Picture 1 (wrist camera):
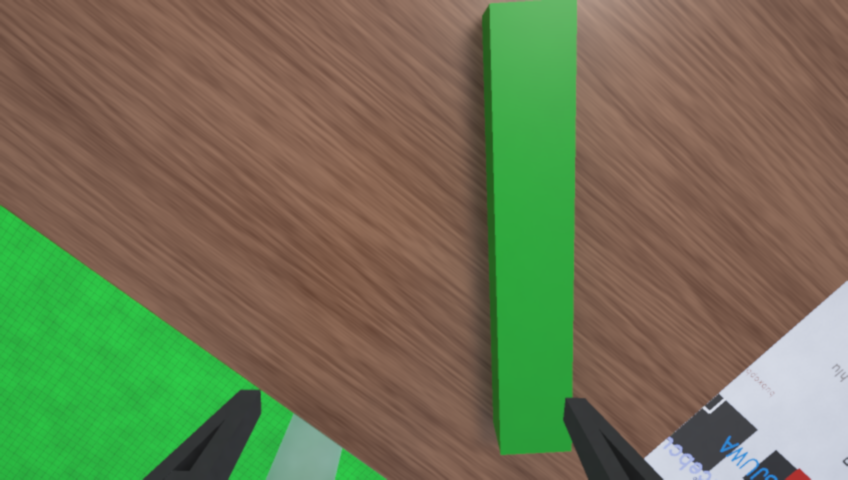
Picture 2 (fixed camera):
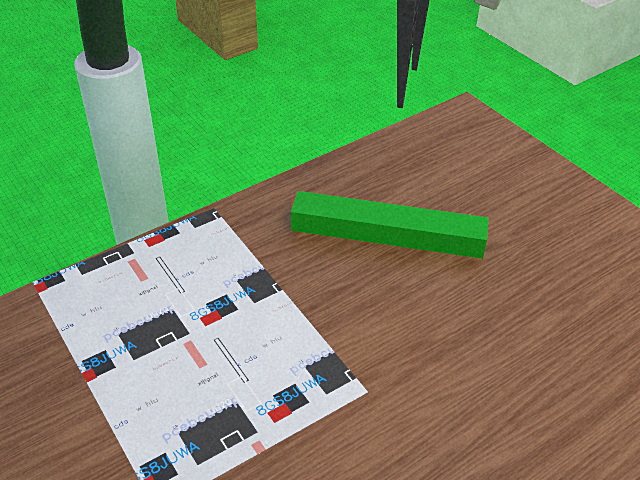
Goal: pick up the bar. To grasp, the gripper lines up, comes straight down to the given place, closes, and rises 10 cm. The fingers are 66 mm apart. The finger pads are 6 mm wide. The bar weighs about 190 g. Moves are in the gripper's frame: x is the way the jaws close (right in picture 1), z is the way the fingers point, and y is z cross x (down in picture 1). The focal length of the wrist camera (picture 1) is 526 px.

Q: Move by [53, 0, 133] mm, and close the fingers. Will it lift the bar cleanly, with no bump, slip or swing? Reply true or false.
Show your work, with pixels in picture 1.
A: Open fingertips: [460, 251] and [602, 255]
Their height above the table: 22 mm
Way in: clear.
The fingers overlap it by 6 mm from their tips.
Width at the pads: 35 mm
Once gripped, the pads press on it about 5° from head-on.
Weight: about 190 g
Center of mass: [528, 243], 3 mm horizontally from the middle of where it's gripped
The pads can hold that.
Answer: true
